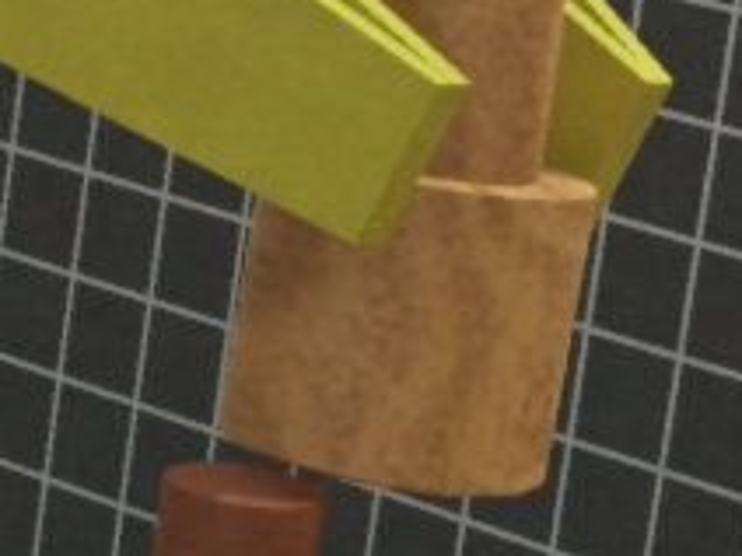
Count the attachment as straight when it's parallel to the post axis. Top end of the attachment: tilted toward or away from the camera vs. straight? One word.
away
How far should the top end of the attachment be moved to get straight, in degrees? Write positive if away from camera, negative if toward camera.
-2°
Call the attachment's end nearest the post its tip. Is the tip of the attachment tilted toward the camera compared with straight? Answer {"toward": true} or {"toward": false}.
{"toward": true}
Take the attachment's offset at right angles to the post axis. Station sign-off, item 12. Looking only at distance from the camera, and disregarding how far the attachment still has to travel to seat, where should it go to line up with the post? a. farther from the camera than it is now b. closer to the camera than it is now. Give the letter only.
b
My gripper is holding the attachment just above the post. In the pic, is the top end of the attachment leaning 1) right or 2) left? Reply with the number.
1
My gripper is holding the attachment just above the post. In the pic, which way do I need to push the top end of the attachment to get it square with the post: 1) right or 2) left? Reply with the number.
2
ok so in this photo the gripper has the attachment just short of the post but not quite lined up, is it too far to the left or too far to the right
too far to the right
